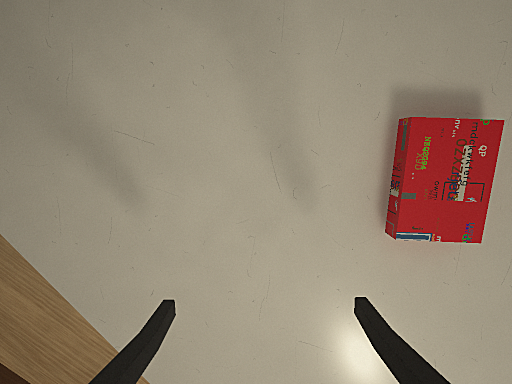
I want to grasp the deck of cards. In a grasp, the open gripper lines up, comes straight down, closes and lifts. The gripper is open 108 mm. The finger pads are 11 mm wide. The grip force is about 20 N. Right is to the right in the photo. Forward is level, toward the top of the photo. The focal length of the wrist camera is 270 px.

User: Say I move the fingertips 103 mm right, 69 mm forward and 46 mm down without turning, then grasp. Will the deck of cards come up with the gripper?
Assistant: Yes.

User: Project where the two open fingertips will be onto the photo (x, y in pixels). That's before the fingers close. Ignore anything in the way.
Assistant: [331, 185] and [483, 181]
